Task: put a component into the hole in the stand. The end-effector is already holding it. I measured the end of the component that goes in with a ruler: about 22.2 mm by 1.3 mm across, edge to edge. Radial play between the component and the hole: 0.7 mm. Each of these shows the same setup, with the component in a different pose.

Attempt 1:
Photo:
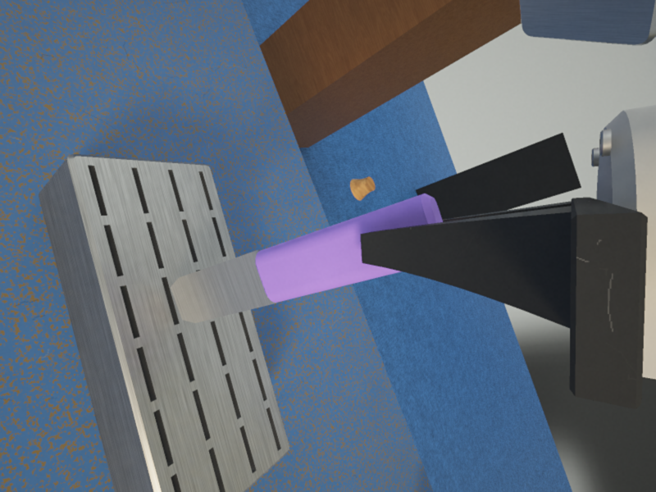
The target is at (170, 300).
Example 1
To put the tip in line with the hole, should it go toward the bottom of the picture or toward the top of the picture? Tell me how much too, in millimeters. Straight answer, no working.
2.2 mm up
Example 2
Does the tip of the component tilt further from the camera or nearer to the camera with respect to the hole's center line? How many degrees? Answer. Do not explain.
8° nearer
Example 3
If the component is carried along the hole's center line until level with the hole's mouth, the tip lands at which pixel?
(171, 305)
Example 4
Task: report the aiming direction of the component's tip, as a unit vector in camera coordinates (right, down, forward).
[-0.84, 0.27, 0.47]
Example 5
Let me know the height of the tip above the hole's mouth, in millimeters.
5.0

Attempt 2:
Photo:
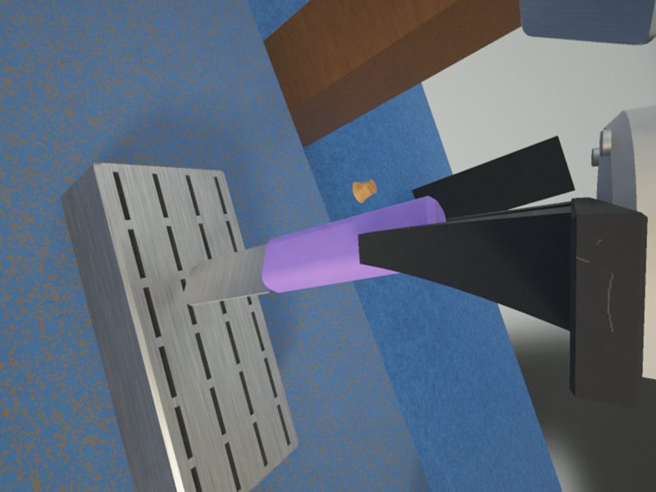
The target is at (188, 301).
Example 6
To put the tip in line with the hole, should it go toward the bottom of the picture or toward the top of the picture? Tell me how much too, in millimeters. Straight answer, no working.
8.1 mm down
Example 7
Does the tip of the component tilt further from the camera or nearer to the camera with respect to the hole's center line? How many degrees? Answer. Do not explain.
3° nearer
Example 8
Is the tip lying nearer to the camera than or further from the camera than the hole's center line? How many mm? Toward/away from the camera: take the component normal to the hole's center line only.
1.6 mm nearer
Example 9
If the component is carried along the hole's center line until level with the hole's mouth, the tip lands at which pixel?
(181, 287)
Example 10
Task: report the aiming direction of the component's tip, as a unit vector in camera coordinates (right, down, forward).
[-0.83, 0.19, 0.52]
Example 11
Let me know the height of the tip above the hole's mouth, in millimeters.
4.8

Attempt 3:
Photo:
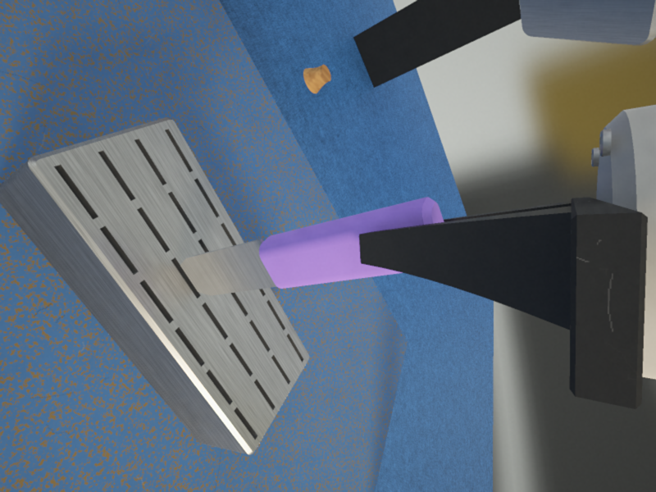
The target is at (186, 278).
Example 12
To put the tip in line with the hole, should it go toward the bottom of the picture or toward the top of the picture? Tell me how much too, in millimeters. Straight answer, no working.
0.4 mm up
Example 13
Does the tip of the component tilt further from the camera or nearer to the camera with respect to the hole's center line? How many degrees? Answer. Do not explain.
0°
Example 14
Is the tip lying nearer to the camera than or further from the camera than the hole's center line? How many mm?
0.2 mm further
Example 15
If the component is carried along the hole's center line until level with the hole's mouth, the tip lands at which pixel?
(186, 279)
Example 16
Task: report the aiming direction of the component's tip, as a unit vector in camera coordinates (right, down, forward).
[-0.82, 0.16, 0.55]
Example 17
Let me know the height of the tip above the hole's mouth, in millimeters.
2.3

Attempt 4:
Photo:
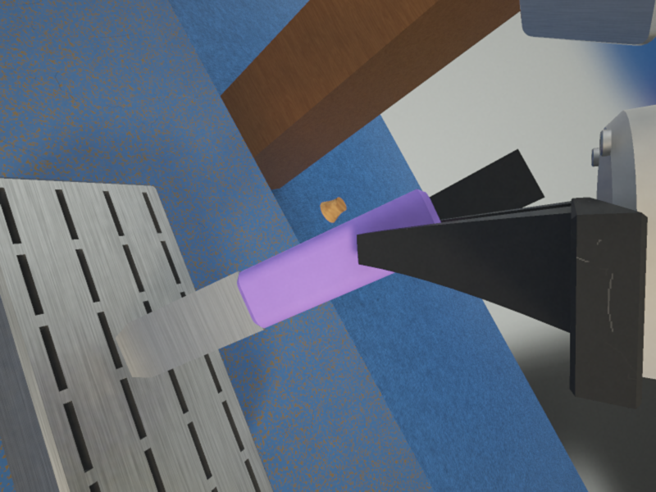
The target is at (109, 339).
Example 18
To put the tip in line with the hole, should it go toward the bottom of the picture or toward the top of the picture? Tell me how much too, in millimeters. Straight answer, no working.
8.7 mm up
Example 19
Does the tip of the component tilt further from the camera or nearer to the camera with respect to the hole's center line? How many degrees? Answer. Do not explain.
19° nearer
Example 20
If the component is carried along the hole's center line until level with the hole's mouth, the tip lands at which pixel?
(116, 361)
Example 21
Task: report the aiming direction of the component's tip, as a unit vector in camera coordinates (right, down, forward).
[-0.89, 0.41, 0.19]
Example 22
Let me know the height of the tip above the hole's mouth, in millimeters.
6.5

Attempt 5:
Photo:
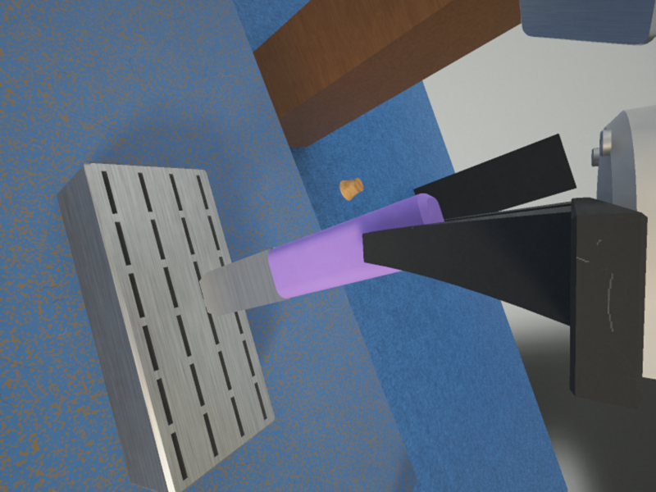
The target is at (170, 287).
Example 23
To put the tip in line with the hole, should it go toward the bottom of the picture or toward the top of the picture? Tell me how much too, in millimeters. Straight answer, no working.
10.5 mm up
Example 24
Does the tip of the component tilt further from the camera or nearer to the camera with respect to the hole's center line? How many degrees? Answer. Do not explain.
0°
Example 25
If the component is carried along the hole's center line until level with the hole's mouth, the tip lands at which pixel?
(175, 305)
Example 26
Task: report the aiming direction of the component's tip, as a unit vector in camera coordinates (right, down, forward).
[-0.77, 0.26, 0.58]
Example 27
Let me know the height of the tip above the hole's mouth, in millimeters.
28.4

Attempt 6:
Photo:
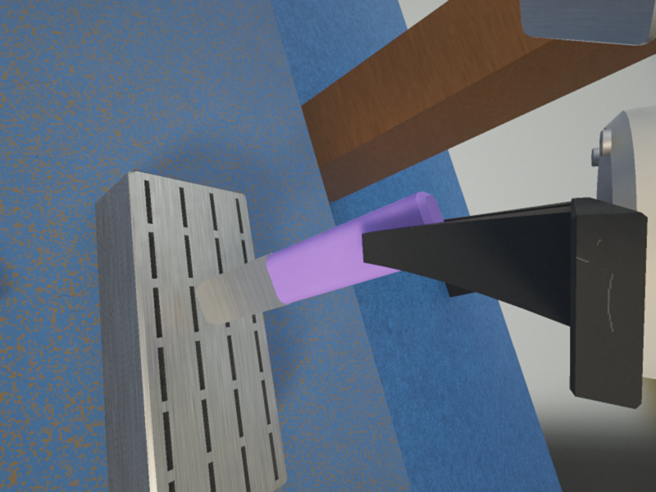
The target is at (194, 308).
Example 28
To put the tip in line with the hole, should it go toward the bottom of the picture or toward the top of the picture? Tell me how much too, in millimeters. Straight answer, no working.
0.0 mm
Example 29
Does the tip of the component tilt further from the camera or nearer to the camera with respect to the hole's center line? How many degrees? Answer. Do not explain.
1° nearer
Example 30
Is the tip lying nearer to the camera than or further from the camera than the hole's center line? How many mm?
0.0 mm
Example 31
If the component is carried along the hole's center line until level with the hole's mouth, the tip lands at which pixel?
(194, 308)
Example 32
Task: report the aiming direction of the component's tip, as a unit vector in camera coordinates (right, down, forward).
[-0.77, 0.30, 0.56]
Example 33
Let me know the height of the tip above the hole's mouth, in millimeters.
6.7

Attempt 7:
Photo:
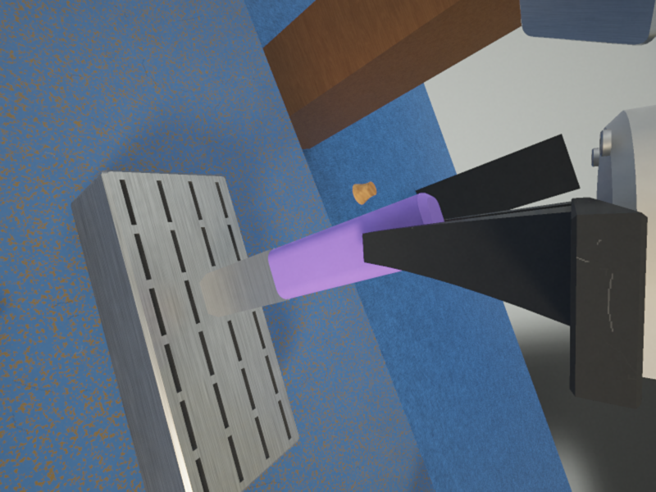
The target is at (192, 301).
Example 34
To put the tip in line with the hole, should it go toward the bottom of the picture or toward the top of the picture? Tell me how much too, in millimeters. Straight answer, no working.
0.0 mm
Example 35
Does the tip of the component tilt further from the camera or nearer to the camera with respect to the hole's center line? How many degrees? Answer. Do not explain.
0°
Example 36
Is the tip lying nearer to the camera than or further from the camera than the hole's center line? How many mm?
0.0 mm
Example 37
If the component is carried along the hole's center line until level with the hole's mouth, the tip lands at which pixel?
(192, 301)
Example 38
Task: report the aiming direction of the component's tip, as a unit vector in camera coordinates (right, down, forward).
[-0.77, 0.26, 0.58]
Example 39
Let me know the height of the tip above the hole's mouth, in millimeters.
11.3

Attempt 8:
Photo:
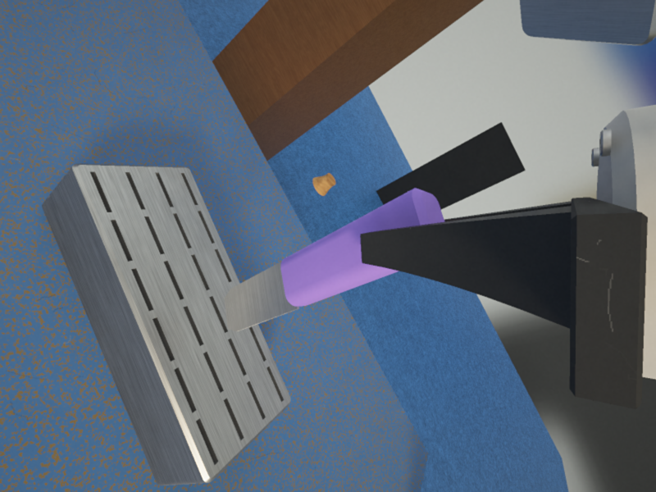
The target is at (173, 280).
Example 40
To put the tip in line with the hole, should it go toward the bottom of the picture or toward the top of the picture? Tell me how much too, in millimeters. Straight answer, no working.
29.4 mm up
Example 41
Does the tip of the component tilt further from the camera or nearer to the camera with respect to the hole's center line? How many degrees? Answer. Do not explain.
9° further
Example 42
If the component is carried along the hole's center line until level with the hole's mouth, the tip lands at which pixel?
(198, 326)
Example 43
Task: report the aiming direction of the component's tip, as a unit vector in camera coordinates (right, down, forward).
[-0.69, 0.35, 0.64]
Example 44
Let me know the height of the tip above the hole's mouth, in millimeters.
25.4
